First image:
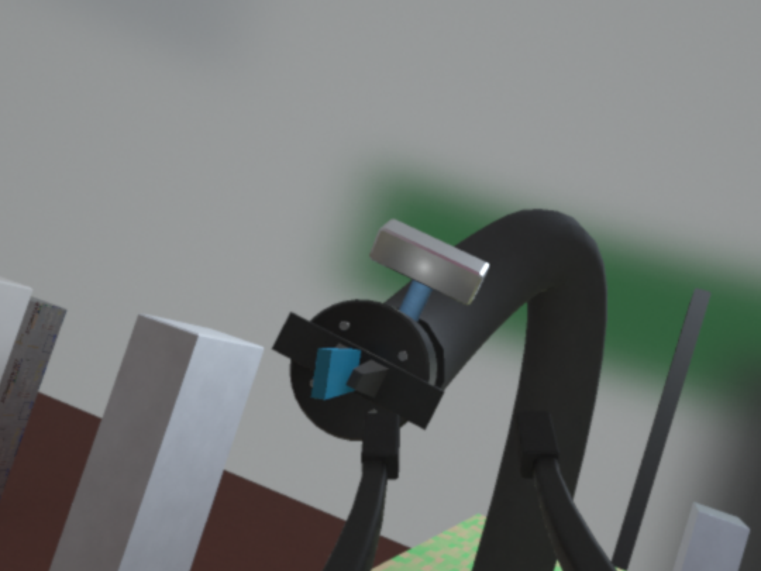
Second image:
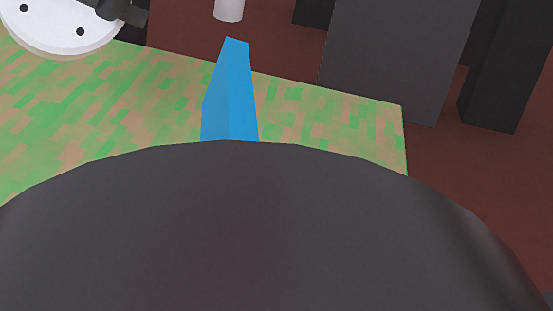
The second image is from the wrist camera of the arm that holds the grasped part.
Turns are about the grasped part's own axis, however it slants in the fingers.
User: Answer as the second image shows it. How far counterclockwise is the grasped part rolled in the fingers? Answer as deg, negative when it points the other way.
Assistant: -19.3
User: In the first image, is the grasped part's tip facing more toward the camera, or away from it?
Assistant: Toward
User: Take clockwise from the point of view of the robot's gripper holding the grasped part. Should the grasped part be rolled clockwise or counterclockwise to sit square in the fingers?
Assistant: Counterclockwise
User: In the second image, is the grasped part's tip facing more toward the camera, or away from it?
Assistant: Away
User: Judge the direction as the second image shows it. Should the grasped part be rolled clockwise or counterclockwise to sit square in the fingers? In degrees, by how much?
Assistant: 19.3° counterclockwise
